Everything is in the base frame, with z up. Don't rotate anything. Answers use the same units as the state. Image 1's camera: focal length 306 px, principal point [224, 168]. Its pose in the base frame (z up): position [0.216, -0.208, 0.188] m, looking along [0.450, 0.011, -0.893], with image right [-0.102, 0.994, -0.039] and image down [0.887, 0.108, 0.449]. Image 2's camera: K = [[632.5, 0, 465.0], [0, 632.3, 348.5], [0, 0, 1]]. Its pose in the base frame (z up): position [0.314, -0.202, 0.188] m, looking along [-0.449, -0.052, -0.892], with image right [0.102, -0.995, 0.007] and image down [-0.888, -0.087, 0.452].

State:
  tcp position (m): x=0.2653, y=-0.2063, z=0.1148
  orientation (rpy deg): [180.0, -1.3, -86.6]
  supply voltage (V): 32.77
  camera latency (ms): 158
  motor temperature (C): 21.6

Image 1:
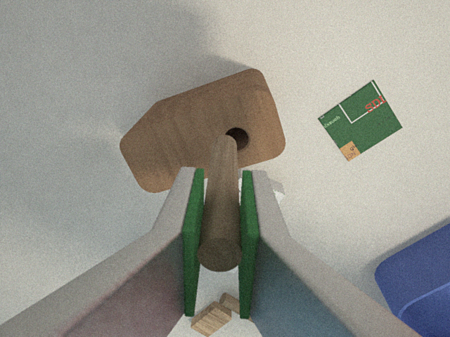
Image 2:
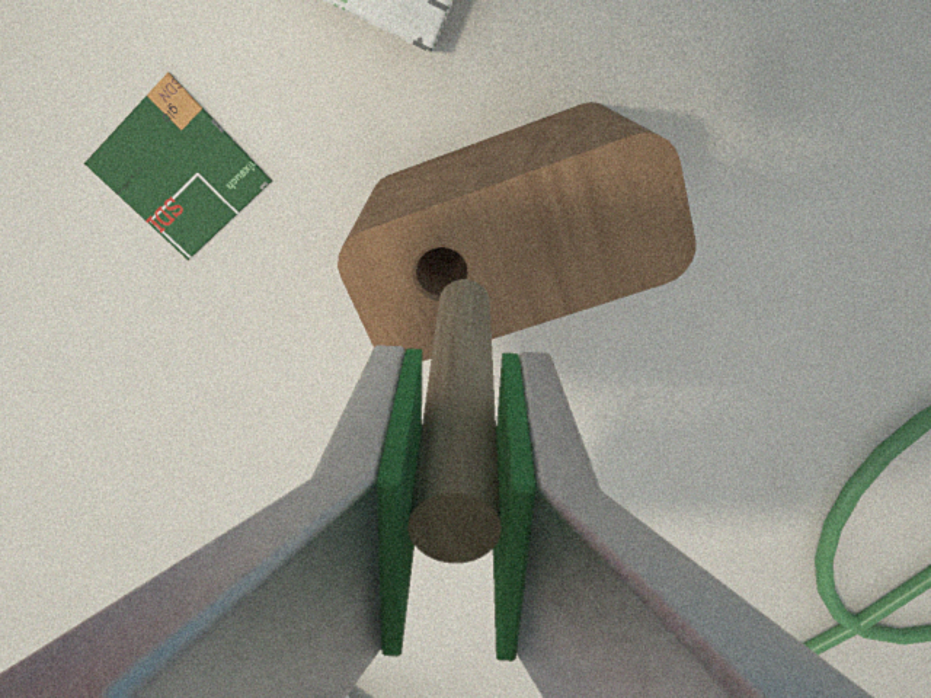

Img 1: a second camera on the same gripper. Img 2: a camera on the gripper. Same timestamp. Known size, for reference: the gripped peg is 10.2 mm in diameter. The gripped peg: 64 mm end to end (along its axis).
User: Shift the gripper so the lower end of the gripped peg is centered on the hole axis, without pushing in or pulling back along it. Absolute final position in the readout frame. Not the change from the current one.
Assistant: x=0.2666, y=-0.2013, z=0.1148
